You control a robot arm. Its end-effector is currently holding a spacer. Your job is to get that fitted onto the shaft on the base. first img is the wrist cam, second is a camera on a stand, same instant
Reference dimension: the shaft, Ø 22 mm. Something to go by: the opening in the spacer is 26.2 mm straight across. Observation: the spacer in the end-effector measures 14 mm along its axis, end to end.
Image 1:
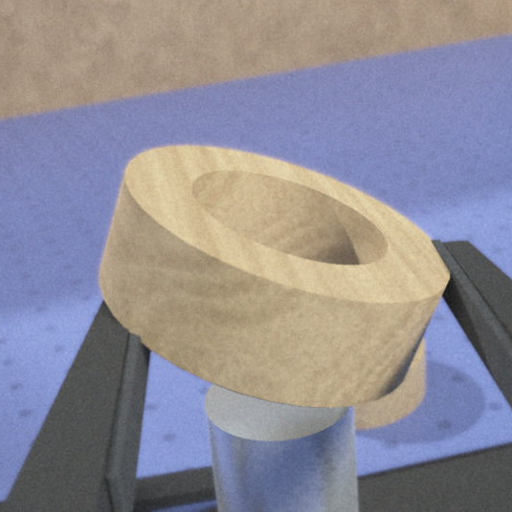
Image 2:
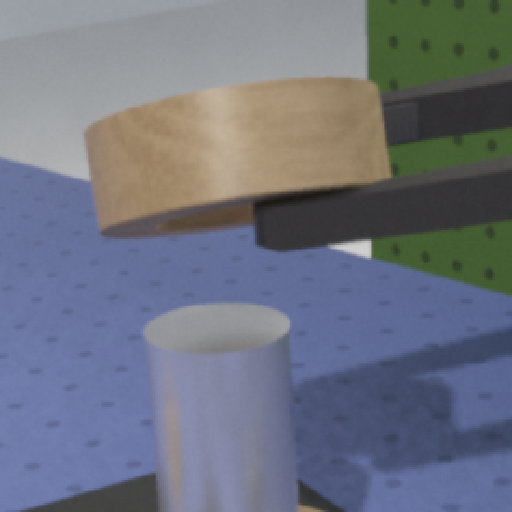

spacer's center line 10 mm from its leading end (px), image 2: (235, 144)

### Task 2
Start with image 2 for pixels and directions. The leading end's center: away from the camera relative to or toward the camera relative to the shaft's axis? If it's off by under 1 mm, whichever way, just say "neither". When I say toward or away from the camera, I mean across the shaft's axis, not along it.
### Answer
neither
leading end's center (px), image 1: (257, 309)
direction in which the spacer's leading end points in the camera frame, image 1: [-0.31, 0.87, 0.38]
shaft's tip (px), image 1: (278, 395)
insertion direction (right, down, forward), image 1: [0.07, 0.91, 0.40]
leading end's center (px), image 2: (246, 213)
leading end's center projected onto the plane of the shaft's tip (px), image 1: (267, 416)
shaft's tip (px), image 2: (216, 327)

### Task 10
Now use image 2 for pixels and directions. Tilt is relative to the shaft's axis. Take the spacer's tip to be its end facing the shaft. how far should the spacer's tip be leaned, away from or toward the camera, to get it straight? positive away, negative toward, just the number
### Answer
+21°

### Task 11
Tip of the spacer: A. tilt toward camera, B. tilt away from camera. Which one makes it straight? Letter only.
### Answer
B
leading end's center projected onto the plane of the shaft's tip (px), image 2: (252, 325)
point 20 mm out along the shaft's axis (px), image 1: (267, 273)
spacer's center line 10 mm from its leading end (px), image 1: (280, 244)
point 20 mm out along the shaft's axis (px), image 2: (208, 196)

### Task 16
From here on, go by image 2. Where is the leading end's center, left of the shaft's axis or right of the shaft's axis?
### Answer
right

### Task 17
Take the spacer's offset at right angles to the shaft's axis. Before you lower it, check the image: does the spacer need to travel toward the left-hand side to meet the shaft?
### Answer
Yes

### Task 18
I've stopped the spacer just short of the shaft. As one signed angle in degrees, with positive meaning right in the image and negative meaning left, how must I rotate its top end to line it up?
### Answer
5°

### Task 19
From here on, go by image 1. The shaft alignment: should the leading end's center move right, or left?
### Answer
right

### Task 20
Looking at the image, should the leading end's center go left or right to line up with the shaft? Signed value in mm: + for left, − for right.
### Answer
-2

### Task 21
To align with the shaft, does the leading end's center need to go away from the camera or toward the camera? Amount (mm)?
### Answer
5 mm away

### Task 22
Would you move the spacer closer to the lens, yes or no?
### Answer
No
